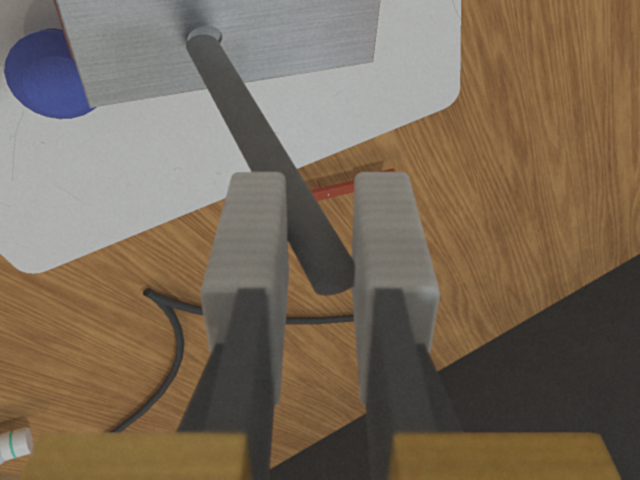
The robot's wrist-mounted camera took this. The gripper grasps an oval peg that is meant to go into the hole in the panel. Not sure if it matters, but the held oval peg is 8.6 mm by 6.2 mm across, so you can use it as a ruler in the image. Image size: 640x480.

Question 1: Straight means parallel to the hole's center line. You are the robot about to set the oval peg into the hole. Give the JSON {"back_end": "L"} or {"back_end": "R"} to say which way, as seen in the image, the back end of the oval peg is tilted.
{"back_end": "R"}
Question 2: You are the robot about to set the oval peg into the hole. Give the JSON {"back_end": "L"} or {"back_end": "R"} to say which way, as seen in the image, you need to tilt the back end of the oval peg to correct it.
{"back_end": "L"}
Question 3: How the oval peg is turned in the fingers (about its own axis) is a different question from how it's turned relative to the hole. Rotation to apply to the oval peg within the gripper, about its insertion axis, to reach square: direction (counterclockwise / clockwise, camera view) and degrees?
counterclockwise, 12°
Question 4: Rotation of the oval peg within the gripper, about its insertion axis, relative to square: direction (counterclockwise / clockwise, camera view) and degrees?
clockwise, 12°
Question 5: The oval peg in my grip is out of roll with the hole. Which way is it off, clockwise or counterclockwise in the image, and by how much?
Clockwise, by 10°.
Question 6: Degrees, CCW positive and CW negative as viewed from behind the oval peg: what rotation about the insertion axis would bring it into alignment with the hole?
10°
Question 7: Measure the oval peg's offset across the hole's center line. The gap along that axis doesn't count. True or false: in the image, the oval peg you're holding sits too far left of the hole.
True
